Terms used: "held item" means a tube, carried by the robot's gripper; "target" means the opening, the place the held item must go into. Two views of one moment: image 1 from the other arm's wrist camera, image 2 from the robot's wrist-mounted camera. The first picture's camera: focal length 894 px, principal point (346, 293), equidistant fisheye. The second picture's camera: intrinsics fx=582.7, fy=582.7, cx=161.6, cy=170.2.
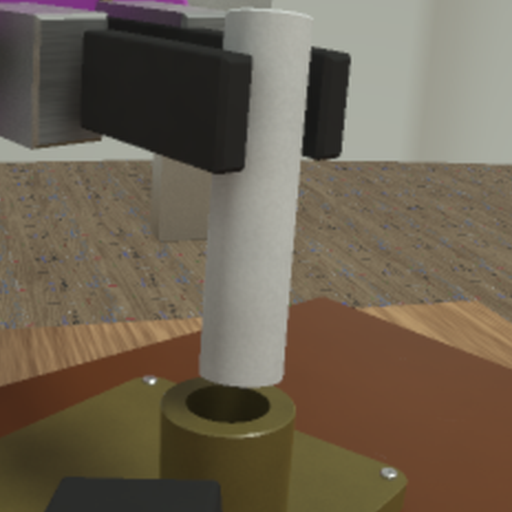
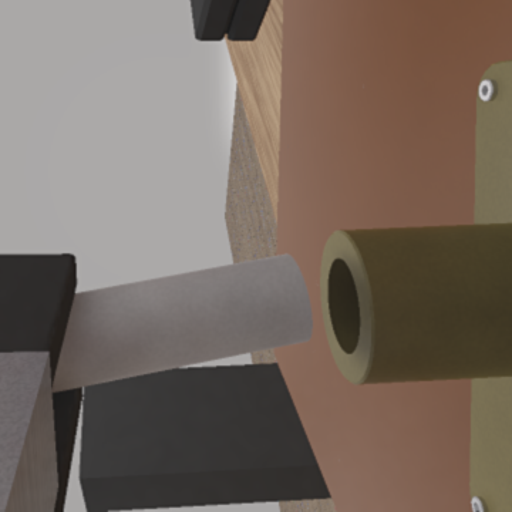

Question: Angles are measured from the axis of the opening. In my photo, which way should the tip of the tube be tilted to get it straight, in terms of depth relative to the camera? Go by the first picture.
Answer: Away from the camera
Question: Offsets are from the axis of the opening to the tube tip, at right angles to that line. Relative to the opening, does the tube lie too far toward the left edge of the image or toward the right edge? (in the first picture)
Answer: It lies too far toward the right edge.
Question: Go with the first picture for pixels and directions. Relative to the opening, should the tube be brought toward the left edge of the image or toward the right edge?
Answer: It should be brought toward the left edge.
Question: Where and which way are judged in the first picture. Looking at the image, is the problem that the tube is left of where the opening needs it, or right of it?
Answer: It's right of it.
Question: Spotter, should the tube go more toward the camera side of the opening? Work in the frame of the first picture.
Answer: No
